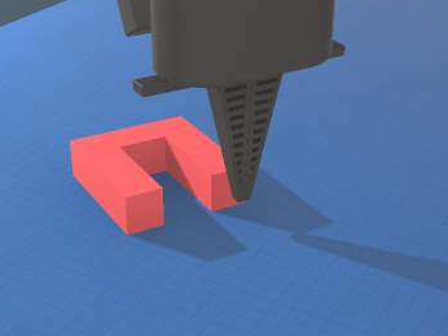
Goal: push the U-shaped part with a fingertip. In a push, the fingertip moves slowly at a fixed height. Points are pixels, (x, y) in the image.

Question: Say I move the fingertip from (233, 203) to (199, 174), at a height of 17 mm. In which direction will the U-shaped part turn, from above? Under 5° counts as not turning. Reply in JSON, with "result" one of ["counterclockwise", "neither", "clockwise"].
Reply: {"result": "counterclockwise"}
